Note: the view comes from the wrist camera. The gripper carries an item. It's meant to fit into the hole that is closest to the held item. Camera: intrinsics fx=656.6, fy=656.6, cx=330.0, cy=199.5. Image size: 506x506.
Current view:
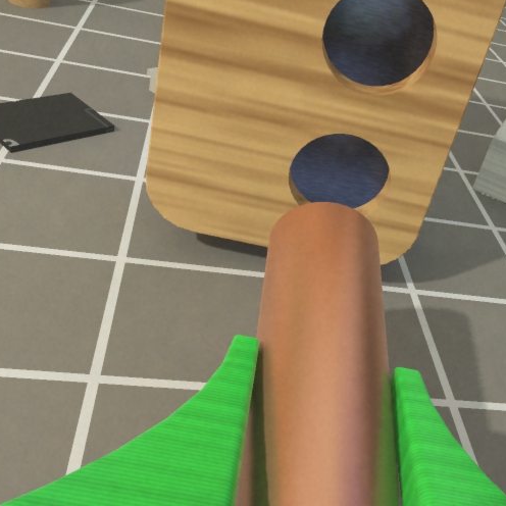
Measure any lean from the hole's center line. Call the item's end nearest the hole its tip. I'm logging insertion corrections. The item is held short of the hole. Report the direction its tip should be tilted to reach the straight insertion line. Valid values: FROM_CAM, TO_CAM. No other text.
FROM_CAM

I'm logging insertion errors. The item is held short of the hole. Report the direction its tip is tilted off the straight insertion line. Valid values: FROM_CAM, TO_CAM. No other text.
TO_CAM

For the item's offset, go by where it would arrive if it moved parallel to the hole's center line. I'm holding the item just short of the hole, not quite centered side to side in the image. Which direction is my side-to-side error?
Leftward.

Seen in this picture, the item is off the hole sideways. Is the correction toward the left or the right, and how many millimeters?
Toward the right, 2.8 mm

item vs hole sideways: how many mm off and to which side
2.8 mm, left

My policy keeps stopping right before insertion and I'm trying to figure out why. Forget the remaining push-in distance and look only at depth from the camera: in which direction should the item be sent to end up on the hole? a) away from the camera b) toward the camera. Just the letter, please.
a

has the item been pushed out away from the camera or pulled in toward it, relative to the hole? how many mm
pulled in toward the camera, 3.4 mm

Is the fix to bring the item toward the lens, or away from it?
Away from the lens, 3.4 mm.
